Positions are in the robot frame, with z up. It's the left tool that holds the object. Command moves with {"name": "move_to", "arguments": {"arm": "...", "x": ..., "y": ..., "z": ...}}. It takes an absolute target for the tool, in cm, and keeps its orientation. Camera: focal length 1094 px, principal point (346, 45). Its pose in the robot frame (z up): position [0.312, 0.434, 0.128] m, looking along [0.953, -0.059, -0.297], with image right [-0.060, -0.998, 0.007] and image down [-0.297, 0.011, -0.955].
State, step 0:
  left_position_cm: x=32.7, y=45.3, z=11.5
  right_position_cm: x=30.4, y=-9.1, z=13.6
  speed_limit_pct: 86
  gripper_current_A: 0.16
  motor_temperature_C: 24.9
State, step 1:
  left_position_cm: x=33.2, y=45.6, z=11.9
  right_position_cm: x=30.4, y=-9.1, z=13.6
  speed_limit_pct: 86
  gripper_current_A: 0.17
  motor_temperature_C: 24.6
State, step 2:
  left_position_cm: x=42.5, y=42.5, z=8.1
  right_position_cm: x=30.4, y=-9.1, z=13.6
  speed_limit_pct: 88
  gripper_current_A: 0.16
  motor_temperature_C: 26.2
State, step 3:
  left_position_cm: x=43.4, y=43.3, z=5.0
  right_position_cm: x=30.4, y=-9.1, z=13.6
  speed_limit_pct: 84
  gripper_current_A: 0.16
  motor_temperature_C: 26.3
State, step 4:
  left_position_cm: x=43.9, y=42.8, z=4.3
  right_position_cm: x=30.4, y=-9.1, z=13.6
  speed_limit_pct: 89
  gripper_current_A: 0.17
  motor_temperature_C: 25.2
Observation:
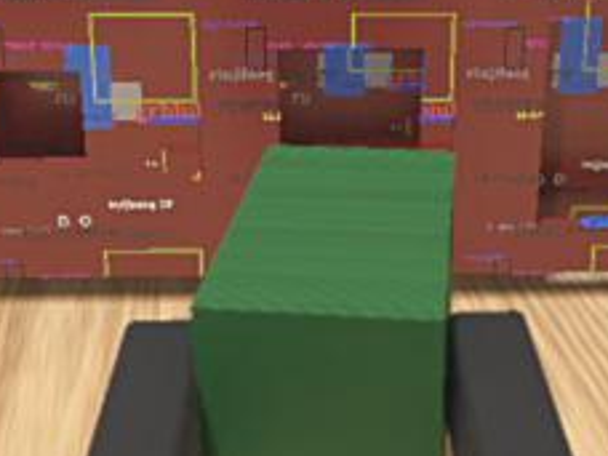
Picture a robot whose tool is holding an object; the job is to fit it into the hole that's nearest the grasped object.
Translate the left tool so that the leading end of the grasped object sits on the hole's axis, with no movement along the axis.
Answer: {"name": "move_to", "arguments": {"arm": "left", "x": 43.9, "y": 42.8, "z": 4.3}}
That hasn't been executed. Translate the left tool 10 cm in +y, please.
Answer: {"name": "move_to", "arguments": {"arm": "left", "x": 43.9, "y": 52.8, "z": 4.3}}
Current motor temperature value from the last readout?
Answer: 25.2 C
